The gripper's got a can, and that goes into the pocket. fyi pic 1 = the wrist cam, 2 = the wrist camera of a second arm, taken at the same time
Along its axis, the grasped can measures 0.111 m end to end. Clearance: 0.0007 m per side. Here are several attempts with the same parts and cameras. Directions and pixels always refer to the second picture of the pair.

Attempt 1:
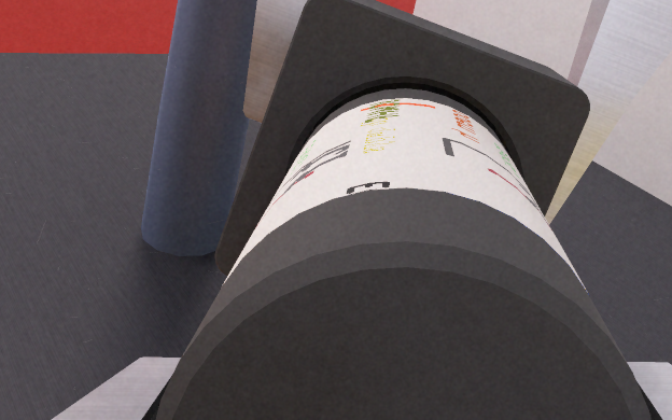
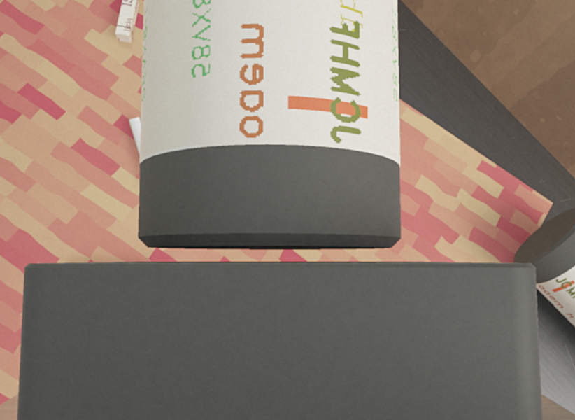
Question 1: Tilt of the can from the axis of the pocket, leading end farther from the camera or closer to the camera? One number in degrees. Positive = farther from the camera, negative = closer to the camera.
0

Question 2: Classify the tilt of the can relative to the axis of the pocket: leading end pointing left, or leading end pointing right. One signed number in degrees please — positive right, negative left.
0

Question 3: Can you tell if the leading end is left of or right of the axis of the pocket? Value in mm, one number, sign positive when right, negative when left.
0.2

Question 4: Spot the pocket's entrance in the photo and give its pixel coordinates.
(269, 262)

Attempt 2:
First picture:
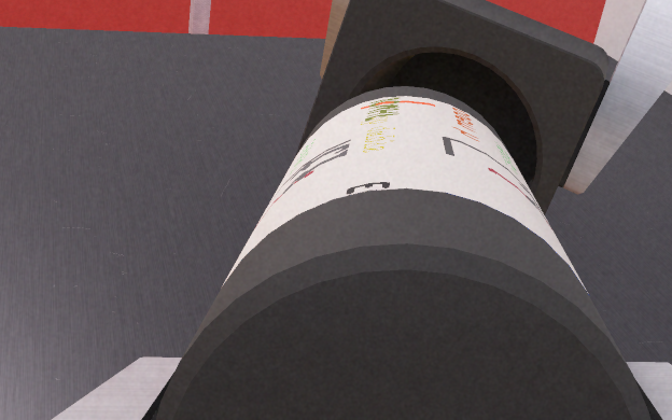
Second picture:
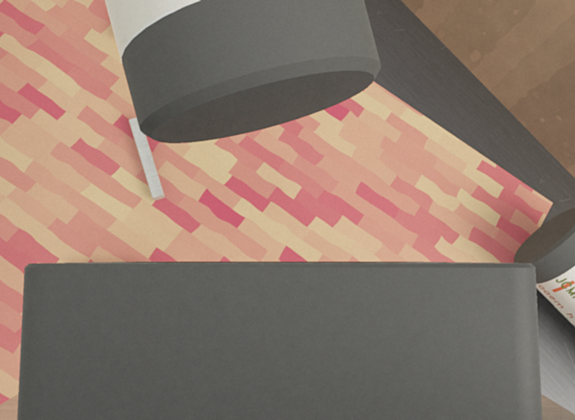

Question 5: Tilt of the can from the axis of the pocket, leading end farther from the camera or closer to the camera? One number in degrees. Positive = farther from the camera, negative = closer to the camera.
6

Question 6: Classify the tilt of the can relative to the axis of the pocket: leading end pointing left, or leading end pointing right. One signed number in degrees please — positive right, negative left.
15

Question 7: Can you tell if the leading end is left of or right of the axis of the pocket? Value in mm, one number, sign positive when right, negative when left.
-1.3

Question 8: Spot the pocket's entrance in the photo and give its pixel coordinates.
(269, 262)

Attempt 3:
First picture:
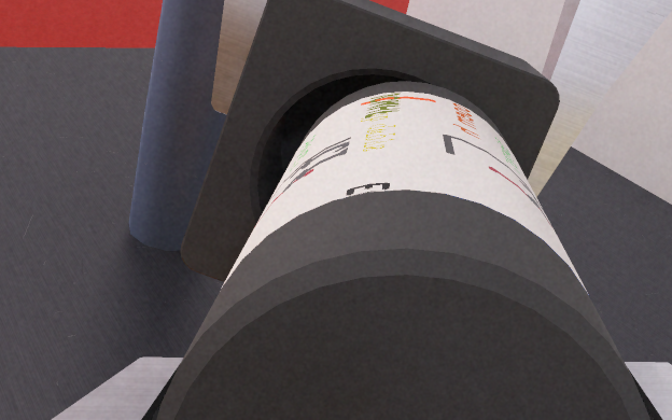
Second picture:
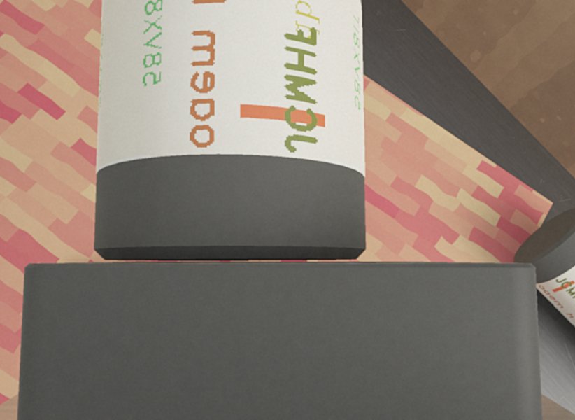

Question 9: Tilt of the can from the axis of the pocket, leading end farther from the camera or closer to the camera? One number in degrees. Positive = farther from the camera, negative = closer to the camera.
-1

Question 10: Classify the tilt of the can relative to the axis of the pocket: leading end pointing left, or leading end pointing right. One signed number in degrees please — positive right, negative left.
0

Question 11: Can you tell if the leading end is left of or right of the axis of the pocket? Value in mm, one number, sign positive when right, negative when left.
-7.7

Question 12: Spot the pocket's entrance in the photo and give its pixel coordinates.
(269, 262)

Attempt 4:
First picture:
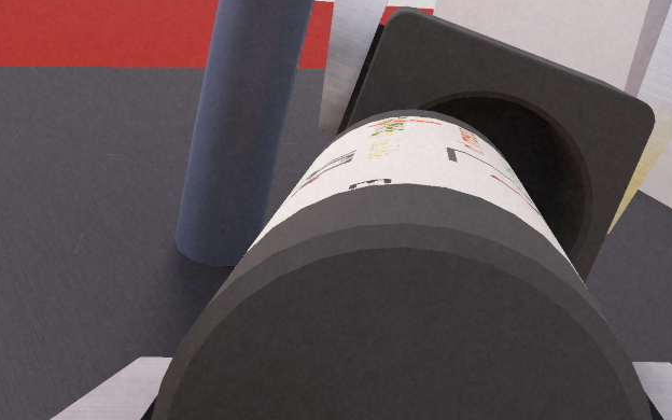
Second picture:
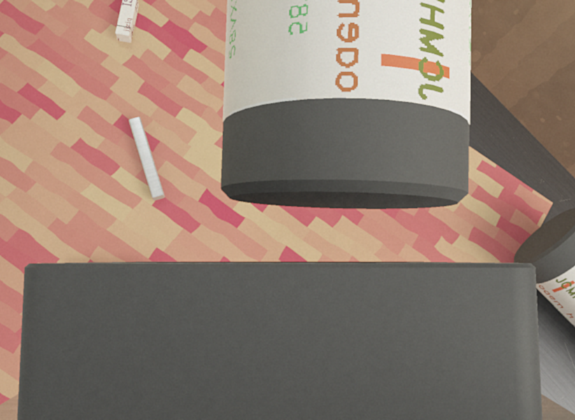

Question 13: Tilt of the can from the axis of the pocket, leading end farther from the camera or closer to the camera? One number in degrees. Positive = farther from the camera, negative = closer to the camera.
2

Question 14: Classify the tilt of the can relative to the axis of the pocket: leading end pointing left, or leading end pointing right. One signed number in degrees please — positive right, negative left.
-2

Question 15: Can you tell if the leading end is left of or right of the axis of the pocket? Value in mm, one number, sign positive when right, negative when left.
16.0

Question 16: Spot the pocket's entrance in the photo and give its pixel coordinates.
(269, 262)

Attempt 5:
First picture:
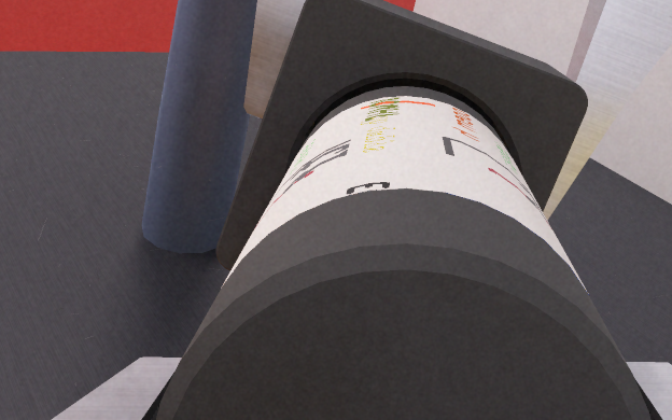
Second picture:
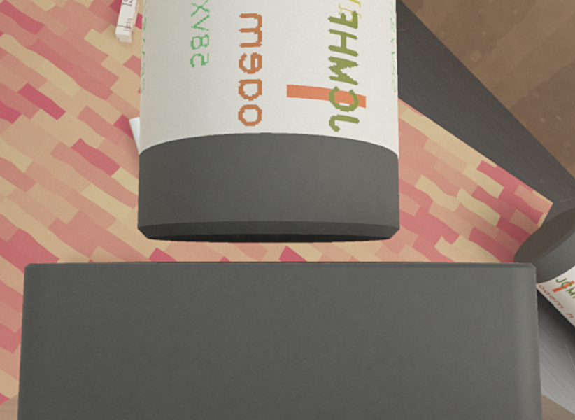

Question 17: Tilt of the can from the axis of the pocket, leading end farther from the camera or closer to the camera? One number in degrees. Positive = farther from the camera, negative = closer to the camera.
0

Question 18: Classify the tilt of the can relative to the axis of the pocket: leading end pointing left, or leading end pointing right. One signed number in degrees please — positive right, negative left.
0

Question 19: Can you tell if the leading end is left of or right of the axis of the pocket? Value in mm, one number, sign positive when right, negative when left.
0.0

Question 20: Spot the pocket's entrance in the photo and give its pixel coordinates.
(269, 262)

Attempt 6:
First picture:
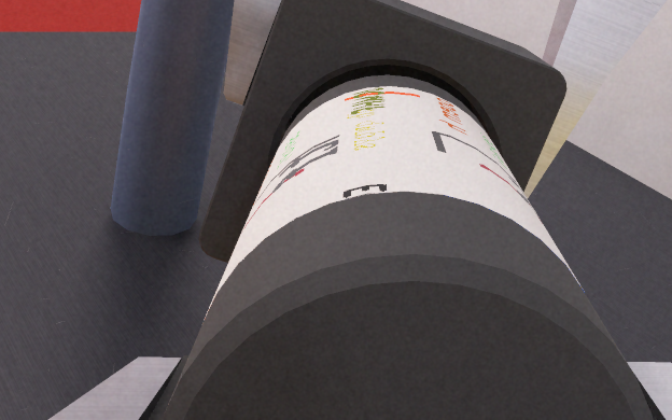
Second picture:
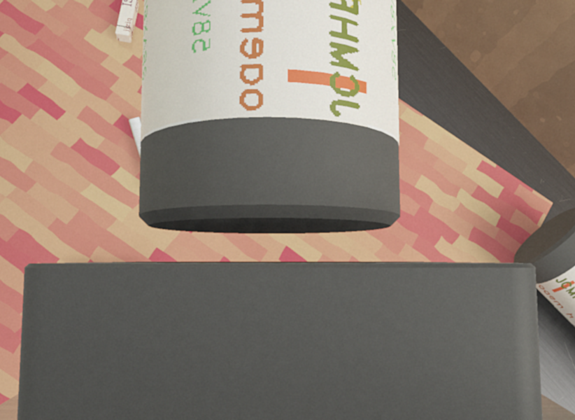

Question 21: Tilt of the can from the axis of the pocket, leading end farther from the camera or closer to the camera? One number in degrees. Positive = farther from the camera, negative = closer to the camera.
0

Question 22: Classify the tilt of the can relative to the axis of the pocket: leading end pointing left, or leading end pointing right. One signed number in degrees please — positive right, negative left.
0

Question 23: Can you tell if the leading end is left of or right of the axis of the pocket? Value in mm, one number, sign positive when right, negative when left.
0.2

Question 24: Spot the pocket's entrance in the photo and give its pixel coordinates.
(269, 262)
